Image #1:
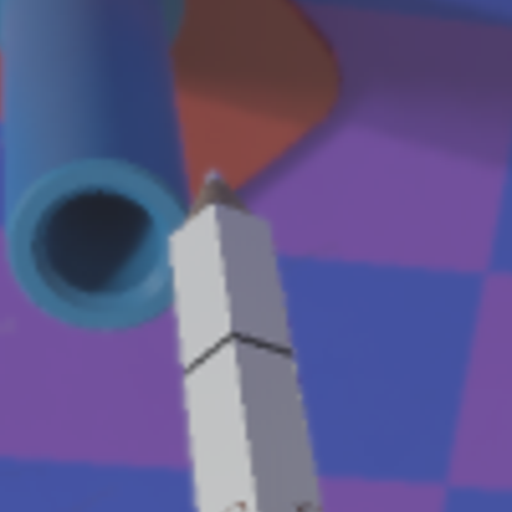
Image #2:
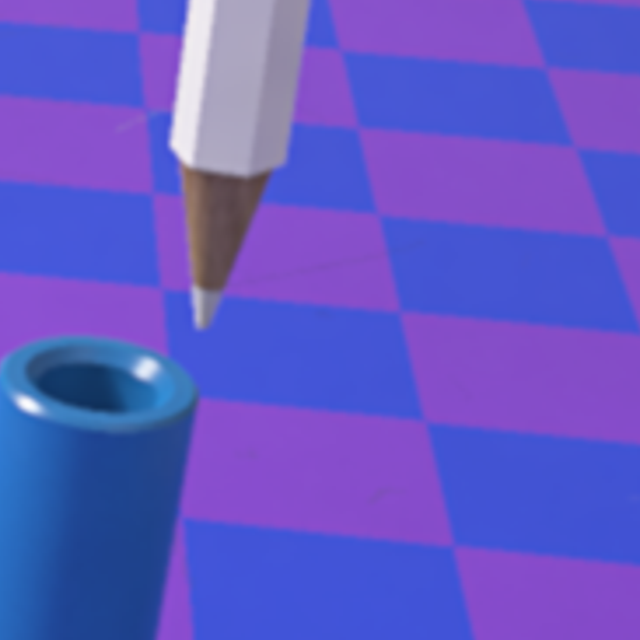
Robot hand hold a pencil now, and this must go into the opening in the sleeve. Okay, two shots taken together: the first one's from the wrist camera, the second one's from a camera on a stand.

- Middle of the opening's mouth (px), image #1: (103, 249)
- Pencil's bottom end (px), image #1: (213, 175)
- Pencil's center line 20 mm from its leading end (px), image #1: (232, 305)
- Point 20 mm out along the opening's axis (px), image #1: (116, 394)
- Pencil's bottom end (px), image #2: (202, 327)
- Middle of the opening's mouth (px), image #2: (99, 378)
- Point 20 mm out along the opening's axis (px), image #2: (141, 106)
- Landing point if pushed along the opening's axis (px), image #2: (200, 342)
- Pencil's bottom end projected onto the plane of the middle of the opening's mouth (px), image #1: (212, 167)
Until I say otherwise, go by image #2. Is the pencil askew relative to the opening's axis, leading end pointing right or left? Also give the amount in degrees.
1° right
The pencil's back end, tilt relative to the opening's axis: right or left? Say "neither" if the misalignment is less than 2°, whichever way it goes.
neither
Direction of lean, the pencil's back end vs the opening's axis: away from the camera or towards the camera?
Away
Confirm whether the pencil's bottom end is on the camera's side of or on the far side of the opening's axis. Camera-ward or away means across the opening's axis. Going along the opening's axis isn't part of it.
Far side
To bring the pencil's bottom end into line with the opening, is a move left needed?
Yes
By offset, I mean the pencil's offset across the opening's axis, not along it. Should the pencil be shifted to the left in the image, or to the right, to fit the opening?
It should be shifted to the left.
